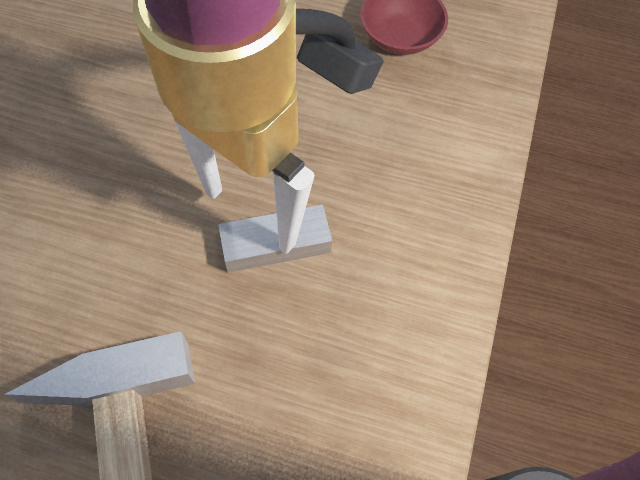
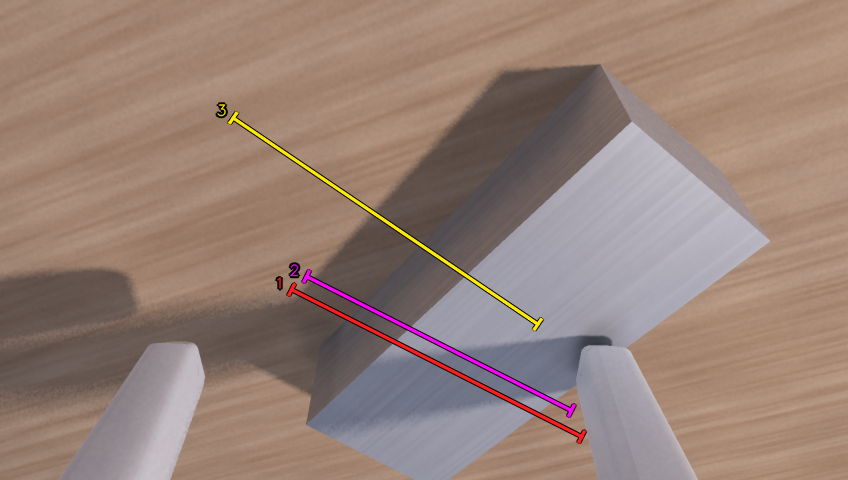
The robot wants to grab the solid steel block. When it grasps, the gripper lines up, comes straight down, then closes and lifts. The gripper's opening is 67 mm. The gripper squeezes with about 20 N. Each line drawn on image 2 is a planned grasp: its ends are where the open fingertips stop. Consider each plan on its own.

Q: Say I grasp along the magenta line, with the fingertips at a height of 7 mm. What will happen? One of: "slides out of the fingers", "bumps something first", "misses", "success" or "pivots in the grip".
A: success

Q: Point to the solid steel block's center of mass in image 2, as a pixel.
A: (507, 302)

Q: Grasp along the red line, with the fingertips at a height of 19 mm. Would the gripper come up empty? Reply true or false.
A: false
